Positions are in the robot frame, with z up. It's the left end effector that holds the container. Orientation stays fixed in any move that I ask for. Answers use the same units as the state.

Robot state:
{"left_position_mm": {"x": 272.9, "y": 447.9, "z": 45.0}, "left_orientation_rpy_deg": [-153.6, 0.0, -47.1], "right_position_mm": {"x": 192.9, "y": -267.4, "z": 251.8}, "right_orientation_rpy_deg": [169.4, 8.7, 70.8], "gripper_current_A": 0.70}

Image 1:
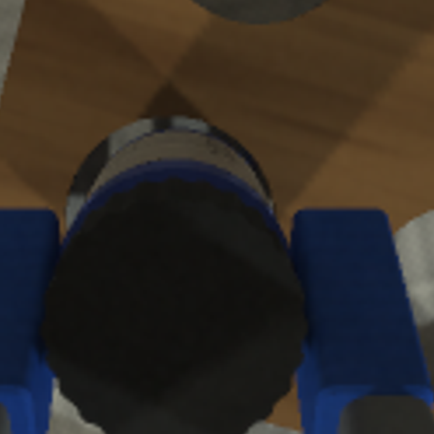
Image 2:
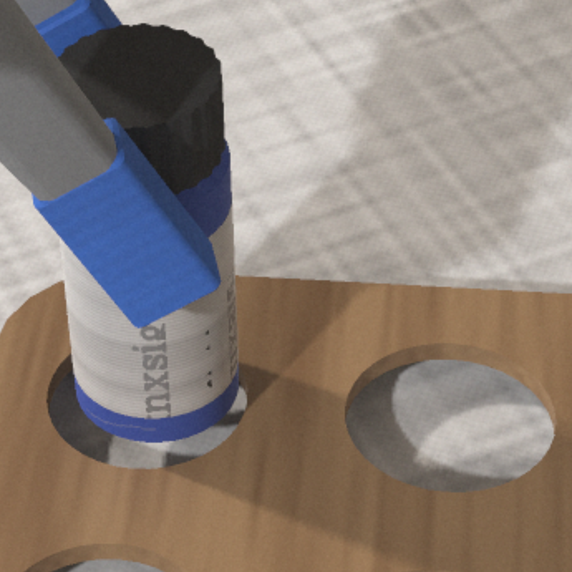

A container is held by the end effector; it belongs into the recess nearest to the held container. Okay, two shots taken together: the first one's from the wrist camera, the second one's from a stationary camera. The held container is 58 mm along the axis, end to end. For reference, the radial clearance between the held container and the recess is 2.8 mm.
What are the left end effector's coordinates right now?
{"x": 272.9, "y": 447.9, "z": 45.0}
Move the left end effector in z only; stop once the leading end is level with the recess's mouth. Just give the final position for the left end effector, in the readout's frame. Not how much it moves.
{"x": 272.9, "y": 447.9, "z": 43.8}
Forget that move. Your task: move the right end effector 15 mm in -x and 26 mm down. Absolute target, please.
{"x": 177.9, "y": -267.4, "z": 225.8}
